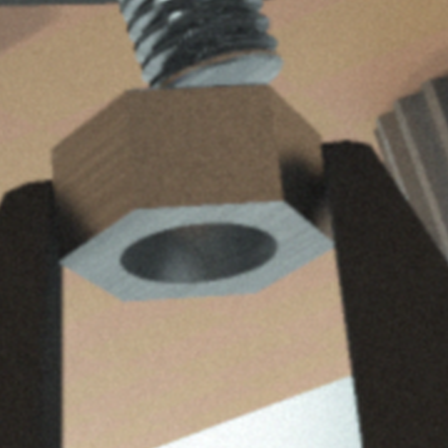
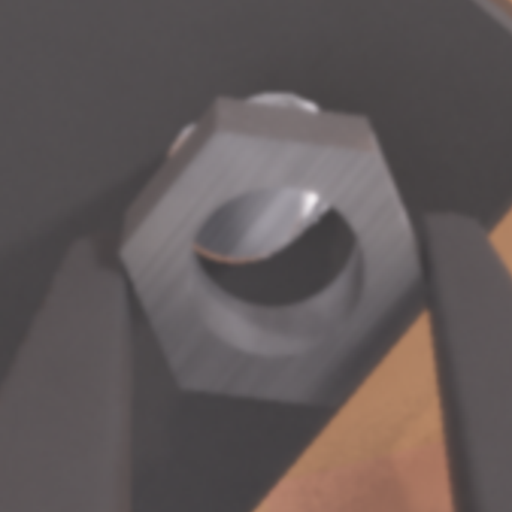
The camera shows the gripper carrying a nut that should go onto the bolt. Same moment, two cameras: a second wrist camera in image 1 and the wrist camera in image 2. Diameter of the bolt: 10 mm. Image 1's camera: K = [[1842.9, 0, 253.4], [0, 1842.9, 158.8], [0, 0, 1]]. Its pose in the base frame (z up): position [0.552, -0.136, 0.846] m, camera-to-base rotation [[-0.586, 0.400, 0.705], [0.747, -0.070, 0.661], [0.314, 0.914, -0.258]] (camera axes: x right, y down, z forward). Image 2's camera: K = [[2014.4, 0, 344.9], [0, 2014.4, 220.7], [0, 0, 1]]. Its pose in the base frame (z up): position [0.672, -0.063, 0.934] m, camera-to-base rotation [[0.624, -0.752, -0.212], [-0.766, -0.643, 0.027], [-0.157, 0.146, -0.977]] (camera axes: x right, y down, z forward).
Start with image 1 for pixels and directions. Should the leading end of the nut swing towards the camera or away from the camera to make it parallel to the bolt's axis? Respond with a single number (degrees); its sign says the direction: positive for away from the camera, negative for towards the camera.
-10
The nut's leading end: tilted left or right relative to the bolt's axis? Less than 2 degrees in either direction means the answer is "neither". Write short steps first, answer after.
Leading end at (187, 138)
10 mm back along its center line: (201, 275)
If it were straight, that would be at (233, 275)
The difference has a component of 29.7 px left
At about 15.17 px/mm, that's 29.7 / 15.17 = 2.0 mm
Its rear end leans asin(2.0 / 10) = 12° that way, so its leading end points right
=> right
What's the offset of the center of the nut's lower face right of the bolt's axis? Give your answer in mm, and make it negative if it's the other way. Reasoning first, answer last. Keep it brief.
Leading end at (187, 138), bolt at (219, 87)
Gap along the axis ≈ 3.4 mm
Pushed straight on, it lands at (172, 93)
Its miss has a component of 46.2 px left
Scale that way ≈ 14.53 px/mm
Offset = 46.2 / 14.53 = 3.2 mm
=> -3.2
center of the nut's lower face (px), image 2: (273, 228)
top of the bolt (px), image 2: (233, 189)
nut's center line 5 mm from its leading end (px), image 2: (275, 253)
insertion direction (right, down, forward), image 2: [0.16, -0.15, 0.98]
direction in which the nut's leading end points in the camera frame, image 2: [-0.05, -0.30, 0.95]
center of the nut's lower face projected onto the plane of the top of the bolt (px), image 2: (283, 220)
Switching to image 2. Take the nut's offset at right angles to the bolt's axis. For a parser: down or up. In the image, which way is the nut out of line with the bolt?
down
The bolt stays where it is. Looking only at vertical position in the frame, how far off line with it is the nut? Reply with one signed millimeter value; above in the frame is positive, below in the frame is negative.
-2.0 mm
